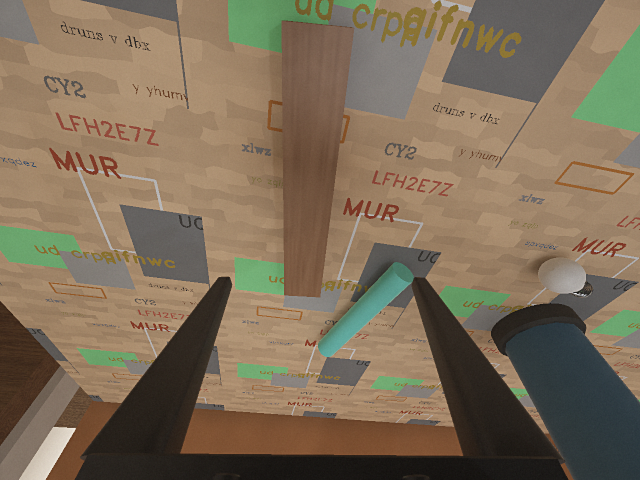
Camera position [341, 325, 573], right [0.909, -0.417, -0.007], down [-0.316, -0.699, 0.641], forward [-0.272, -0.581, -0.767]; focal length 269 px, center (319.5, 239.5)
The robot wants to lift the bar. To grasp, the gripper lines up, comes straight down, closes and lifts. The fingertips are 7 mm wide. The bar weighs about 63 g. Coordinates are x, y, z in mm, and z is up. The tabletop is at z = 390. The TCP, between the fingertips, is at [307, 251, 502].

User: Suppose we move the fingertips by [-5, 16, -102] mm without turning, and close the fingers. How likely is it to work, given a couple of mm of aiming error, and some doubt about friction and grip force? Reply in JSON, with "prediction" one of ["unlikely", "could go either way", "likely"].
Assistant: {"prediction": "likely"}

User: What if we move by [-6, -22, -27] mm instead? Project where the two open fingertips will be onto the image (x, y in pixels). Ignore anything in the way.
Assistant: [260, 270] and [396, 271]

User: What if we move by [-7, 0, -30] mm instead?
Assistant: [235, 238] and [382, 238]
